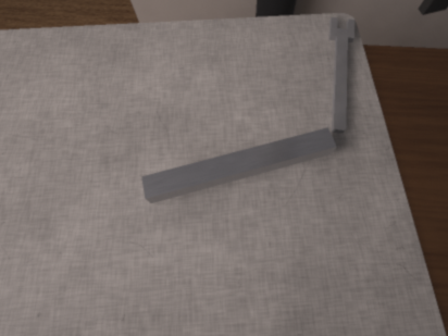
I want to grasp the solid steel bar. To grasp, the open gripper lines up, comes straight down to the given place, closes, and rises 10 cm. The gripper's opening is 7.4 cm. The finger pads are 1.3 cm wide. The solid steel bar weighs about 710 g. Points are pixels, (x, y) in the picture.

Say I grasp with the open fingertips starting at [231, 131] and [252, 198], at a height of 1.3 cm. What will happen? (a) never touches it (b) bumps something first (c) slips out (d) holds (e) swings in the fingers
d
